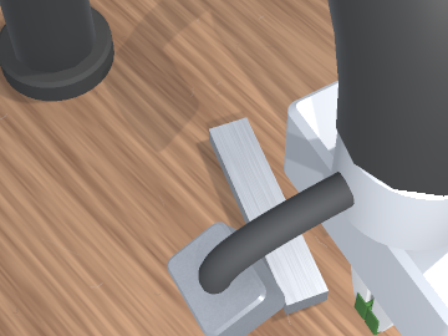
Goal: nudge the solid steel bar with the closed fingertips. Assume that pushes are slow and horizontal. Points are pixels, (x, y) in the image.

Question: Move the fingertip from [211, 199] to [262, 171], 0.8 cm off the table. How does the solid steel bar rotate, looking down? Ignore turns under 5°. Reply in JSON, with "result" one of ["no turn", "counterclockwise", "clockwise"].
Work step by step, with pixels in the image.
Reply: In the image, it goes mostly right.
The center of mass is at [265, 210].
The push's line passes above the center of mass.
Pushing right, above the center of mass, turns it clockwise.
Answer: {"result": "clockwise"}
